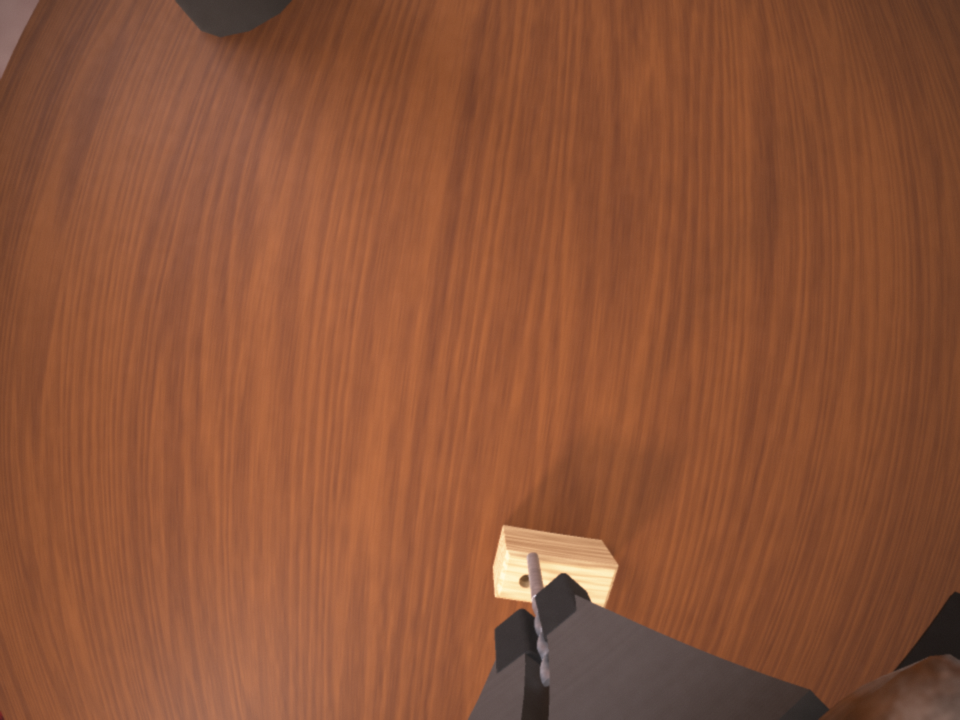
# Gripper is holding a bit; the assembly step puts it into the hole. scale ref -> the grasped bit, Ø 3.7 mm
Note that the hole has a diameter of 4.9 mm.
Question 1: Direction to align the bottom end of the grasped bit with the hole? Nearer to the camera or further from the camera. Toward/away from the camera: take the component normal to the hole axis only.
Further

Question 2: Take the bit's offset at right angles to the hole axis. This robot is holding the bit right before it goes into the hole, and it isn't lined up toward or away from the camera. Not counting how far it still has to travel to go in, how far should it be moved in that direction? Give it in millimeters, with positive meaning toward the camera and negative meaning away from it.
-9 mm

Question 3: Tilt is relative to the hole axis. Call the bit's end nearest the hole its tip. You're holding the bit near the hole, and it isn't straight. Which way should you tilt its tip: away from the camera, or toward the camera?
away

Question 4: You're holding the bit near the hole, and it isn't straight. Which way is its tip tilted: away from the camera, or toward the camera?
toward

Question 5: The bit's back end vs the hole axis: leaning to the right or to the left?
Left
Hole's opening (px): [527, 581]
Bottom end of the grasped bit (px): [532, 557]
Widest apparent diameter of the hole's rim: 16 px
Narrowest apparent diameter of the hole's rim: 13 px
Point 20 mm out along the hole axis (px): [533, 612]
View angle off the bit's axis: 26.4 deg
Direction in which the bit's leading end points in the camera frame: [0.04, -0.04, 1.00]
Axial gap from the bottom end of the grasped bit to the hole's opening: 3 mm
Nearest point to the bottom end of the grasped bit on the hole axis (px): [527, 585]
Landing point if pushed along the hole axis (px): [531, 553]
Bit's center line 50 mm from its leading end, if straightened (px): [557, 648]
